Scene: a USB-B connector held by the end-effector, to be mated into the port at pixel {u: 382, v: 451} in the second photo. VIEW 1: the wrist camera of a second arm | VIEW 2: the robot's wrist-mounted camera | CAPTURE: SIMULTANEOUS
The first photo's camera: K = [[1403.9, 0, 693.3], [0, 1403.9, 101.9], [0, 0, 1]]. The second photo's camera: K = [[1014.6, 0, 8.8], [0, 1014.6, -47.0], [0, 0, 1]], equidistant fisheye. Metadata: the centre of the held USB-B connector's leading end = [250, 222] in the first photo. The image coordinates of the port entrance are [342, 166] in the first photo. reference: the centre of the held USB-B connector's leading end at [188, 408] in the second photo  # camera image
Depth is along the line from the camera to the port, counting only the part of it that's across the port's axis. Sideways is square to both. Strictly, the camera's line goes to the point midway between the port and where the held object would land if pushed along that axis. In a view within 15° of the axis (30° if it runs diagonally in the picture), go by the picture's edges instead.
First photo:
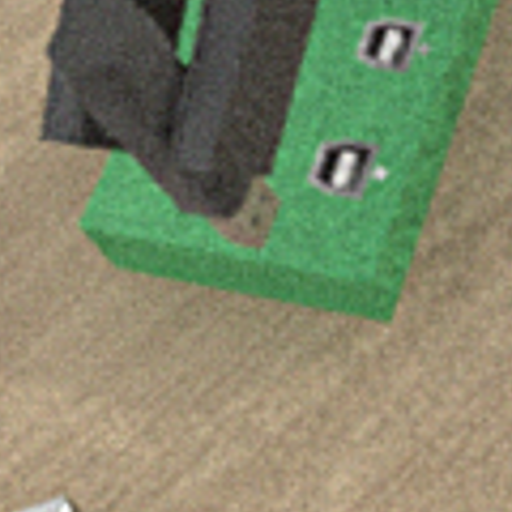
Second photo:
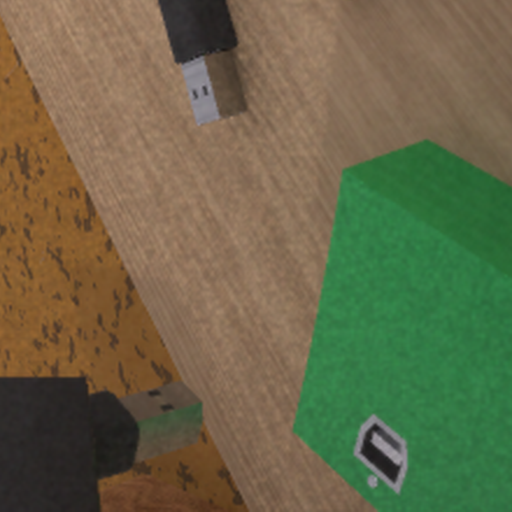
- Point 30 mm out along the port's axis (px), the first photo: [299, 74]
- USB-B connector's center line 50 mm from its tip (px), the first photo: [97, 37]
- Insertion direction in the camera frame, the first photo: [0.00, 0.50, 0.86]
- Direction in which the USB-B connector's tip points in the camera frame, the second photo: [0.90, -0.04, 0.43]
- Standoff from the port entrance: 21.1 mm
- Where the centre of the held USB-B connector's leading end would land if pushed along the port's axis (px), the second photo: [297, 363]
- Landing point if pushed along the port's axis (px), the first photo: [285, 278]
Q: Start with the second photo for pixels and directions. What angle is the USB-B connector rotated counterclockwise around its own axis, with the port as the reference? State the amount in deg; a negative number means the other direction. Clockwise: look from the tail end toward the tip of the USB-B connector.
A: 0
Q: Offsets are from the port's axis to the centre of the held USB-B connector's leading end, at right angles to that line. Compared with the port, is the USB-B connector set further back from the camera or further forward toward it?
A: Further back
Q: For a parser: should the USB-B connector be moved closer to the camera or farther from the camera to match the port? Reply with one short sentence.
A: It should be moved closer to the camera.
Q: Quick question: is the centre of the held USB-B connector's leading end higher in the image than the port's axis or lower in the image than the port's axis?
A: Higher
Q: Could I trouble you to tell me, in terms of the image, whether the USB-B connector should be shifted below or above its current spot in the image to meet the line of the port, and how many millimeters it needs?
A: Below, 18.6 mm
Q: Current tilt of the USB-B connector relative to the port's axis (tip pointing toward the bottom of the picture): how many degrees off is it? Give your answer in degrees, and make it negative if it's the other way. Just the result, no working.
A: 4
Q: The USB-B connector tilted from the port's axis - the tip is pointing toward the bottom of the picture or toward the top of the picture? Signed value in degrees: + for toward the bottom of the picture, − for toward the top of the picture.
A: 4
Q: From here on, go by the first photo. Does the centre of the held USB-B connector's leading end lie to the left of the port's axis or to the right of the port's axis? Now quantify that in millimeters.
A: Left, 16.4 mm
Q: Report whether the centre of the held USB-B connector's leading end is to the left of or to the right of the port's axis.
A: Left
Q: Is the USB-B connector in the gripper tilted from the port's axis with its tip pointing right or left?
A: Right
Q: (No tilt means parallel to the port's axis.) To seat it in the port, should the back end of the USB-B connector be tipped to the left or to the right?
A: right
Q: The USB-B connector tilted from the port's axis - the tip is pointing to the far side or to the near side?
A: Near side
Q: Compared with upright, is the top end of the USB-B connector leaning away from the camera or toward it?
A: away
